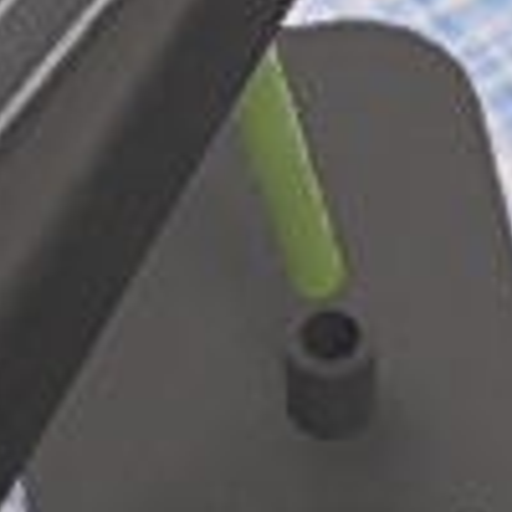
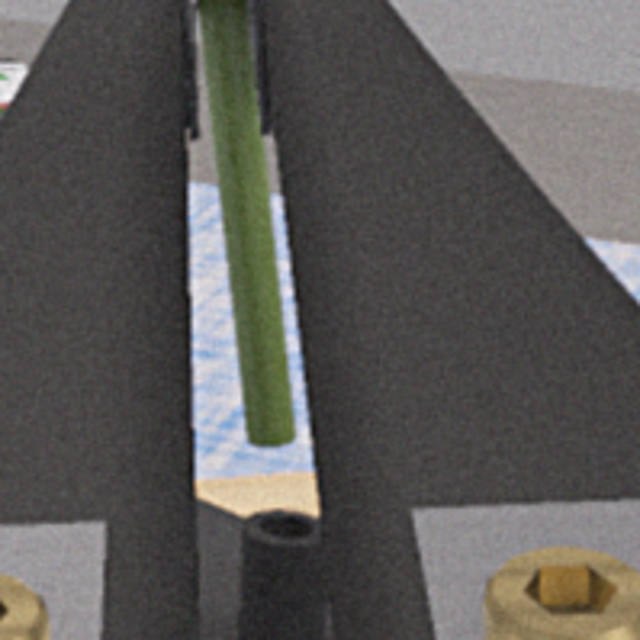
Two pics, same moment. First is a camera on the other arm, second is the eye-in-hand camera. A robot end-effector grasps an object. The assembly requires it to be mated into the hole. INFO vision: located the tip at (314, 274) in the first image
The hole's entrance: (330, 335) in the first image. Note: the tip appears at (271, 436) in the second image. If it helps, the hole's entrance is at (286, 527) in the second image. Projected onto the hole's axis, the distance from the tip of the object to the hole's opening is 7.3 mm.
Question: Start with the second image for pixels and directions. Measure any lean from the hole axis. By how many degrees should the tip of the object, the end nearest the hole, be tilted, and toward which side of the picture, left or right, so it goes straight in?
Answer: 8° to the left
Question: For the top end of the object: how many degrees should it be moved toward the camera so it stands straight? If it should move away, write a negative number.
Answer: -5°
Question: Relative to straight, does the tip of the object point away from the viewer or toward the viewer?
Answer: away
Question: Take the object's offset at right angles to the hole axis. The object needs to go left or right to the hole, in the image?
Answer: Right
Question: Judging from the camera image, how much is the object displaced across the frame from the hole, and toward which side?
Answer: 1 mm toward the left
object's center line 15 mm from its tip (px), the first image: (275, 155)
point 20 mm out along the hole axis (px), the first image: (328, 187)
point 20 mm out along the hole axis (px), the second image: (295, 280)
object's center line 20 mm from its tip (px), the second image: (244, 196)
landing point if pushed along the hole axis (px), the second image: (268, 525)
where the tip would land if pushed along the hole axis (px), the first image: (315, 324)
